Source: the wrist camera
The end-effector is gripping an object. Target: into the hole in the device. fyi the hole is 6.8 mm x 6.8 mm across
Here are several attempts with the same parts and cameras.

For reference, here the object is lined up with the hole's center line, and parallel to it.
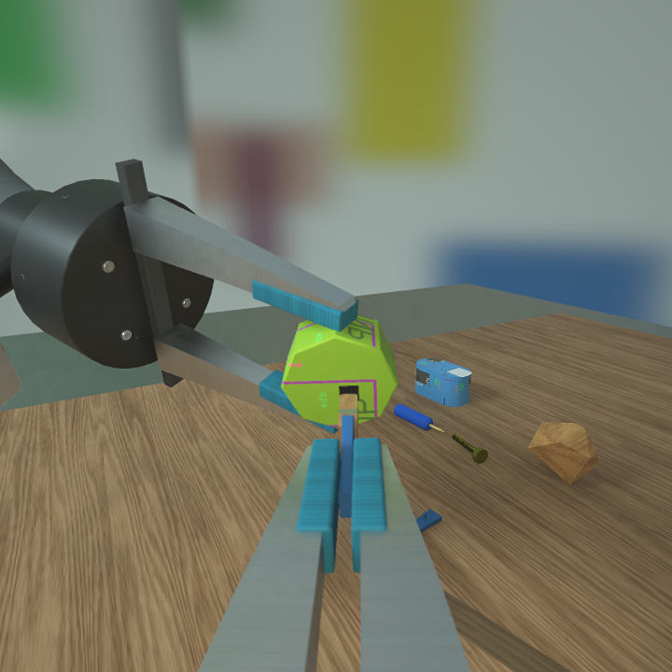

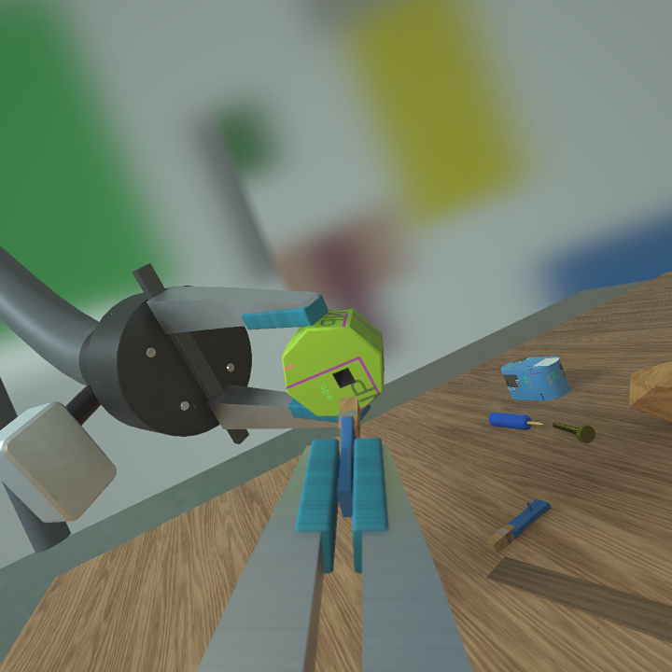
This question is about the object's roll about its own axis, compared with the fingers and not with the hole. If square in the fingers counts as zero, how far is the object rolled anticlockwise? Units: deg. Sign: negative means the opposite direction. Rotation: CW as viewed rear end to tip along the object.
+7

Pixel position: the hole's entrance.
(344, 378)

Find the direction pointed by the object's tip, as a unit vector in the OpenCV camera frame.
[0.04, -0.48, 0.88]

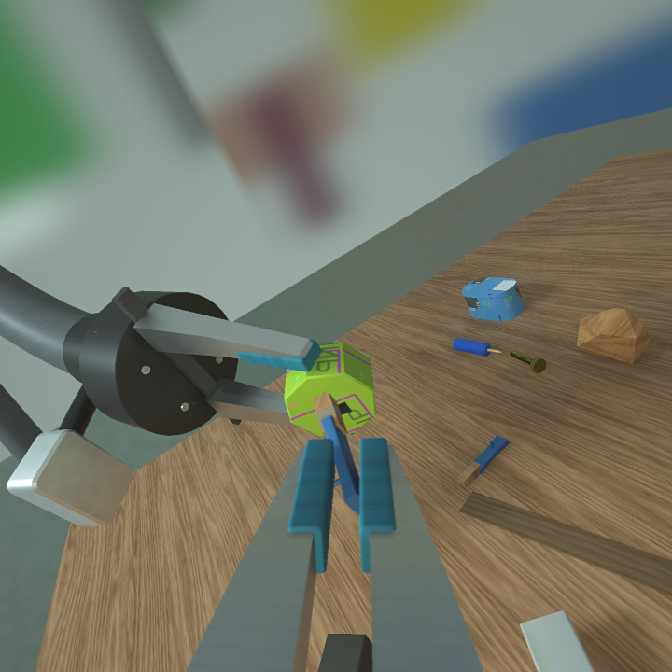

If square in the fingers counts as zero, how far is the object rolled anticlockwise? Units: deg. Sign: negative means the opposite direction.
+26

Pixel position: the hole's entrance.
(341, 409)

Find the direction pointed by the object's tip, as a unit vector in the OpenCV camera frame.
[-0.23, -0.53, 0.82]

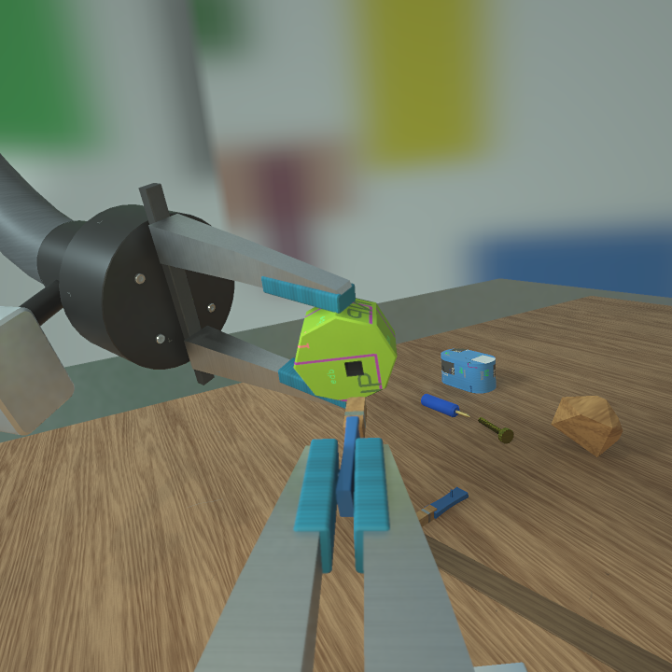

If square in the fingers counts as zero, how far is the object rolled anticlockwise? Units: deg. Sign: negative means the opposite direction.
+5

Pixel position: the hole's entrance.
(354, 368)

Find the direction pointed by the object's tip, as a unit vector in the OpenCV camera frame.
[0.11, -0.47, 0.87]

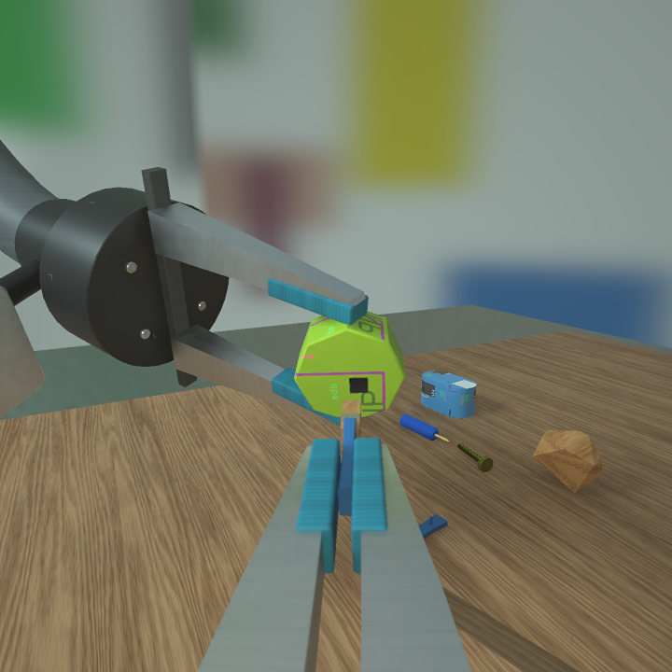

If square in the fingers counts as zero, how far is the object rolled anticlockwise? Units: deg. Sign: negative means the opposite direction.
0

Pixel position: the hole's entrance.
(358, 385)

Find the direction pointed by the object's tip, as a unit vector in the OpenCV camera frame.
[0.06, -0.43, 0.90]

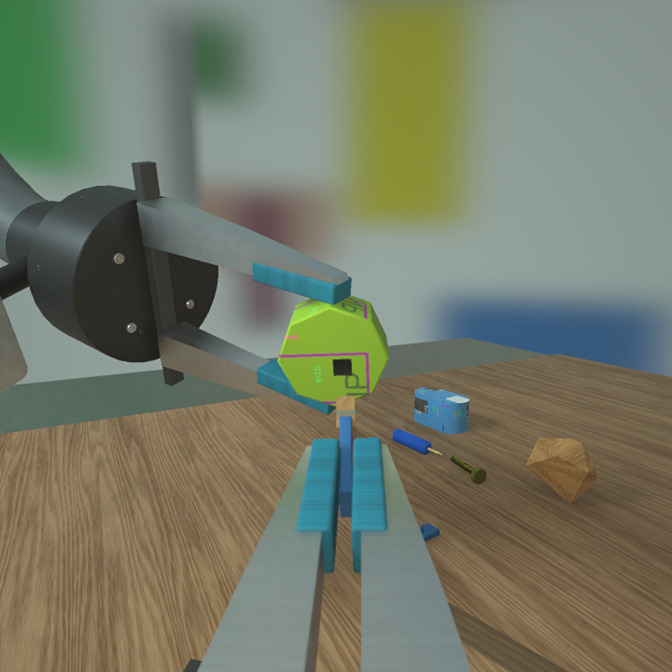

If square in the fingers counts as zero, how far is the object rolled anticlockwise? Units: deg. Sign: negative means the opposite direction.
0

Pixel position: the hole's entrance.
(342, 367)

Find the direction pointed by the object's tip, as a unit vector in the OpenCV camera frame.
[0.01, -0.49, 0.87]

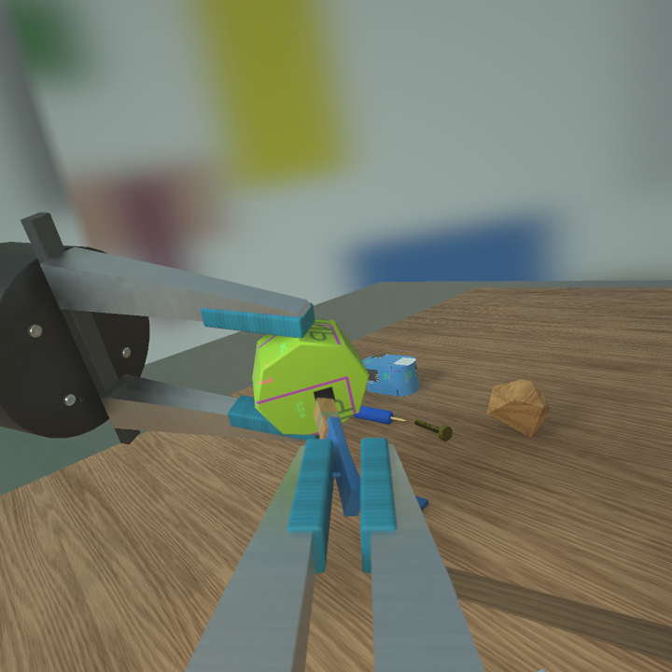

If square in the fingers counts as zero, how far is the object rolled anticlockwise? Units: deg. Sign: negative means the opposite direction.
-17

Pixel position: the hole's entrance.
(324, 396)

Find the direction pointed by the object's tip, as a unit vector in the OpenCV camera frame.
[-0.22, -0.46, 0.86]
